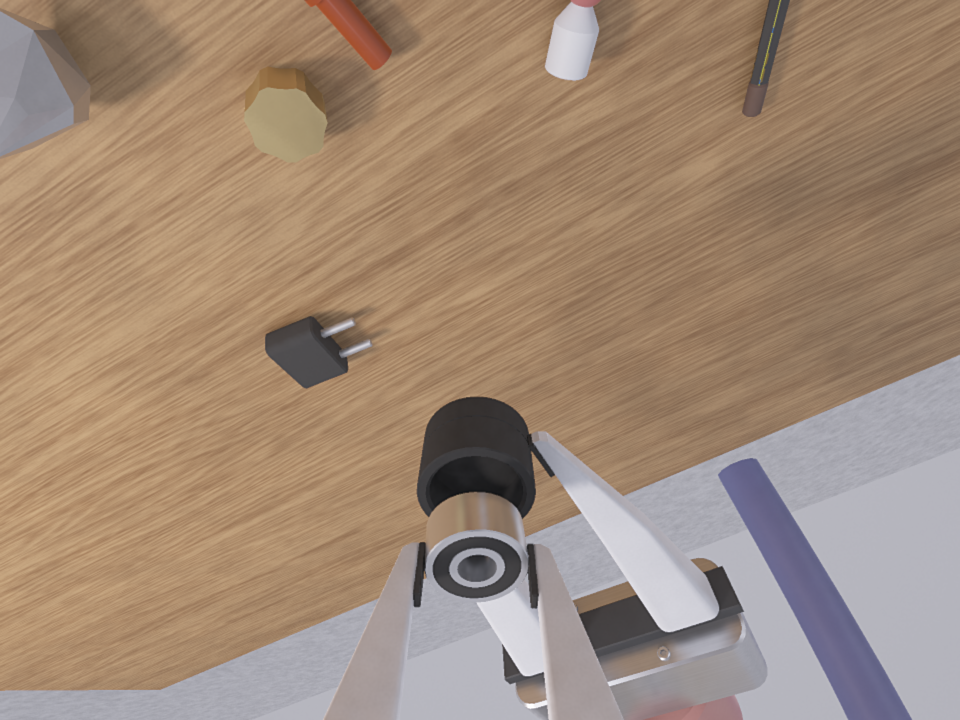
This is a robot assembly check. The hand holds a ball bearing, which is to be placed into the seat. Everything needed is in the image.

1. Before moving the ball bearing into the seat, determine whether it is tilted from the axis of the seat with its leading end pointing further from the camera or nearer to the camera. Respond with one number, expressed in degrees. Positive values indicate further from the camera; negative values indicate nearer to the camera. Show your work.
If it were straight, the ball bearing would be seen about 48° from end-on
It's seen about 46° from end-on
Its tail end leans 48 - 46 = 2° nearer to the camera, so its leading end points further from the camera
Answer: 2

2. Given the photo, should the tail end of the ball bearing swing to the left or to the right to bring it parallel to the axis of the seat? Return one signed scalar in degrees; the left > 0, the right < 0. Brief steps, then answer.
Leading end at (474, 528)
10 mm back along its center line: (476, 557)
If it were straight, that would be at (474, 558)
The difference has a component of 2.2 px to the right
At about 3.77 px/mm, that's 2.2 / 3.77 = 0.6 mm
Its tail end leans asin(0.6 / 10) = 3° that way, so its leading end points to the left
Answer: 3

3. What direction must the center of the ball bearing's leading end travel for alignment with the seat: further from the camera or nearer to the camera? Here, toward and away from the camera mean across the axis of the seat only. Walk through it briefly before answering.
Leading end at (474, 528), seat at (476, 494)
Gap along the axis ≈ 9.0 mm
Pushed straight in, it lands at (475, 505)
Its miss has a component of 10.7 px further from the camera
Scale that way ≈ 2.49 px/mm
Offset = 10.7 / 2.49 = 4.3 mm
Answer: nearer

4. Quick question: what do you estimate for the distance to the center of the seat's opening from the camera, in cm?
16.0 cm

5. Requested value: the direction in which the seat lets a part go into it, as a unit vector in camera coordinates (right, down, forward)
[0.00, -0.50, 0.86]

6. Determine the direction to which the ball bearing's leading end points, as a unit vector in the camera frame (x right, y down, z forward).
[-0.05, -0.48, 0.88]

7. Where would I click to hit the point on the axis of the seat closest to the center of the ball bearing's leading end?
(475, 518)
